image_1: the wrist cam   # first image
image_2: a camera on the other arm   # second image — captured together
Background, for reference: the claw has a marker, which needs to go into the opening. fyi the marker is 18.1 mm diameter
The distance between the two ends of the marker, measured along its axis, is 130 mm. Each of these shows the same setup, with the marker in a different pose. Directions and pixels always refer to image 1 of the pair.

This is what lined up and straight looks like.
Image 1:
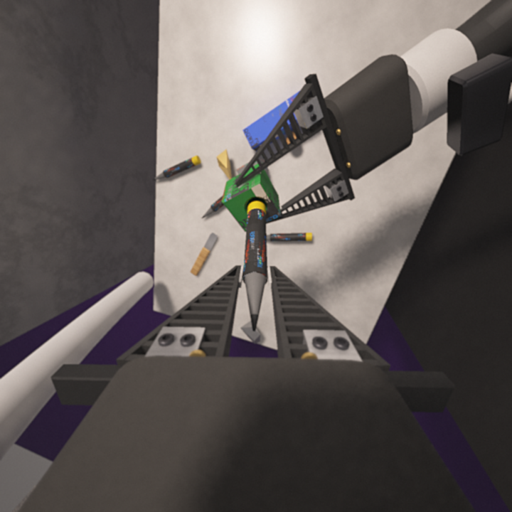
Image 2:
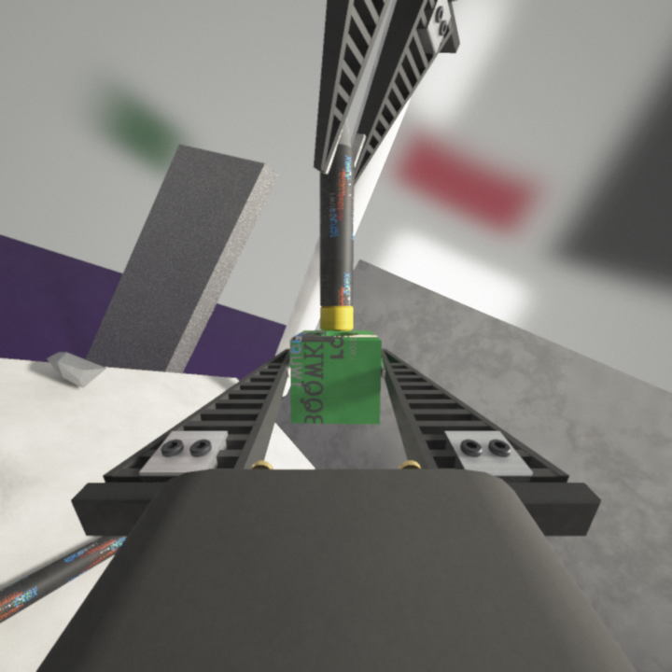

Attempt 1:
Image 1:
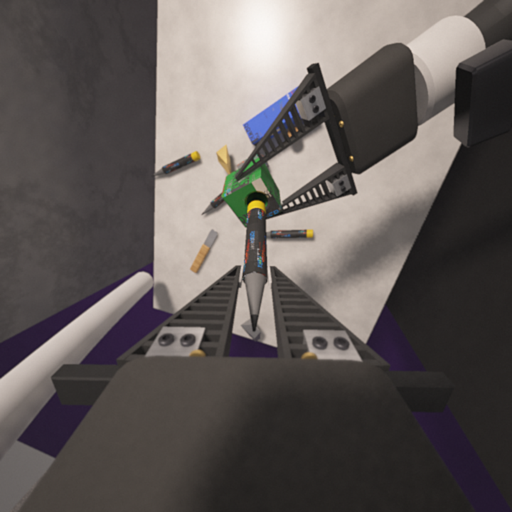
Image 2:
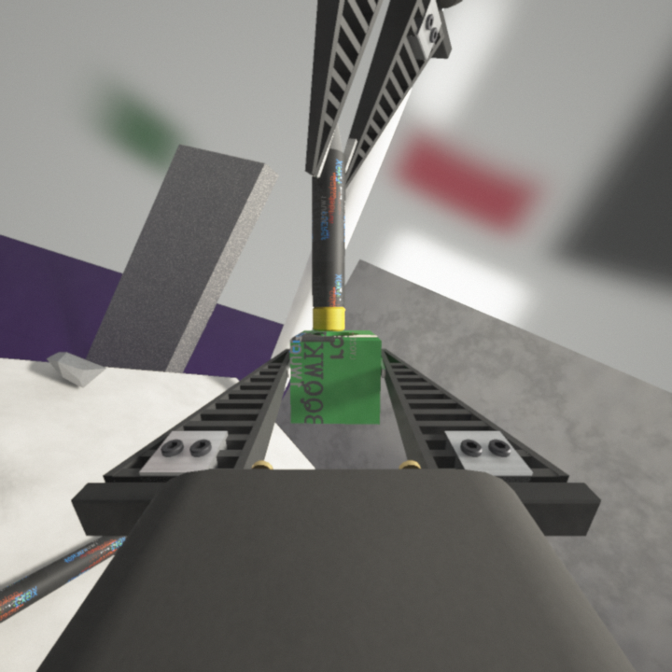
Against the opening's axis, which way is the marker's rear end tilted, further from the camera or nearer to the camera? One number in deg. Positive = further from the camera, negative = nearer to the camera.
0
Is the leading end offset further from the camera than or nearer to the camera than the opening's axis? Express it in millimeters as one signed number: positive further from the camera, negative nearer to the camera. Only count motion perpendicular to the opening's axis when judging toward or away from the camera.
5.5
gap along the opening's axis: 1.8 mm

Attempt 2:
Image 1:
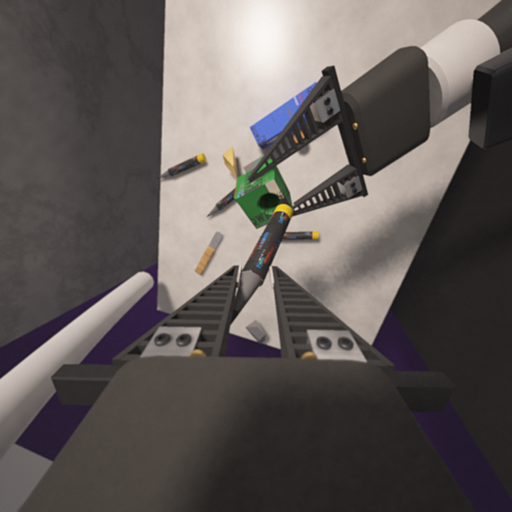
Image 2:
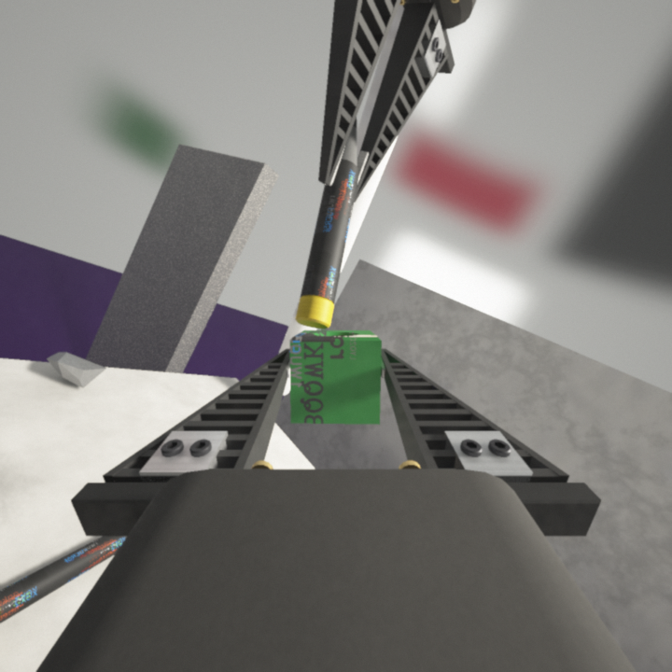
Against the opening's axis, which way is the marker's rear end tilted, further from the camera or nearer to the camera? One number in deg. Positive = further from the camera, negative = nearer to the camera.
-3
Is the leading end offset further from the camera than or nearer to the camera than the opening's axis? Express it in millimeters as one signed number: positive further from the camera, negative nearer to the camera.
7.6
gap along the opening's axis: 5.6 mm

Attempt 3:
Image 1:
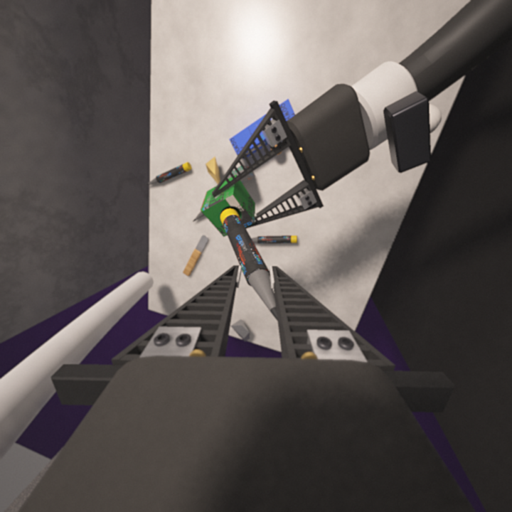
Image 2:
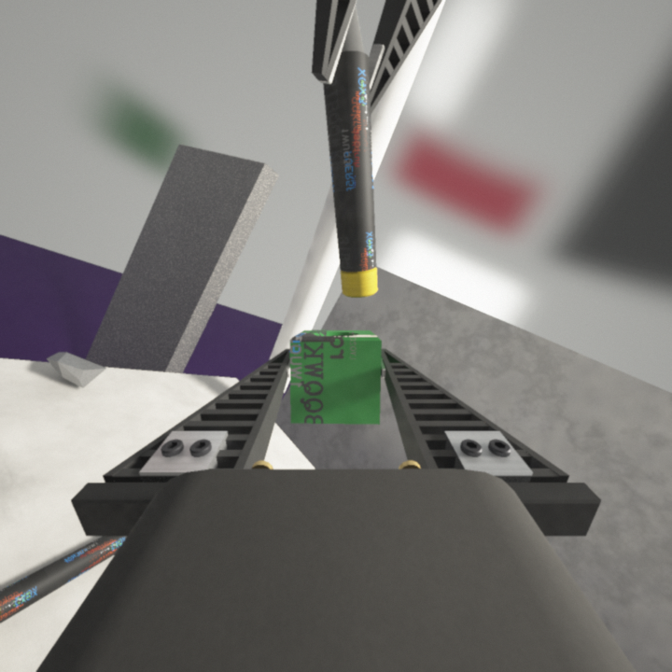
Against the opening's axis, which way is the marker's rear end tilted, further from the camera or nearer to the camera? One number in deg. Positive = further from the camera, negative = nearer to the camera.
-9
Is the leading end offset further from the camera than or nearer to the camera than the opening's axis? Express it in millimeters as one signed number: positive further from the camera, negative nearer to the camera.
-13.8
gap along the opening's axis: 22.1 mm

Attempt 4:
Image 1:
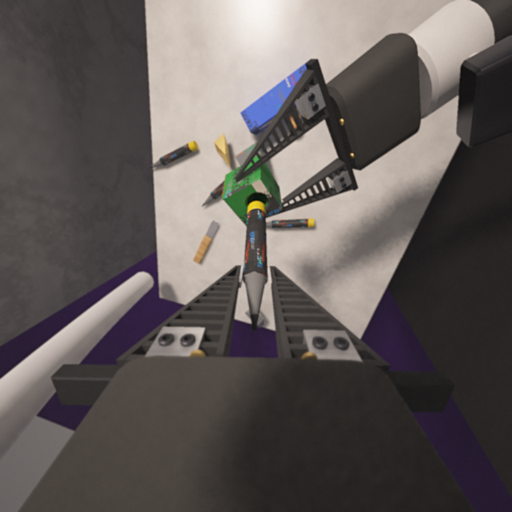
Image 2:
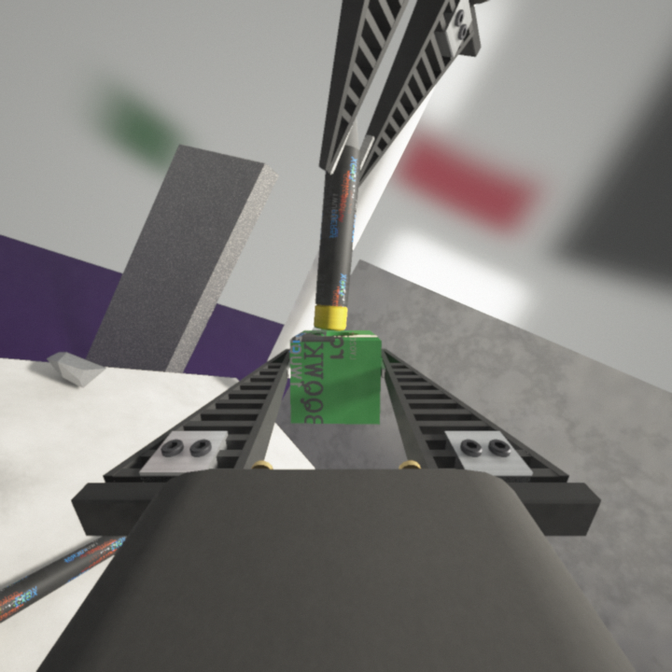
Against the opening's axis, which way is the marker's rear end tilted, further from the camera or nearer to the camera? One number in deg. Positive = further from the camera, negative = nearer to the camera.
-5
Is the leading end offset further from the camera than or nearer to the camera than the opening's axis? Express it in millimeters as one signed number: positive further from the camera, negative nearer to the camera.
5.3
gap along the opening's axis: 2.7 mm
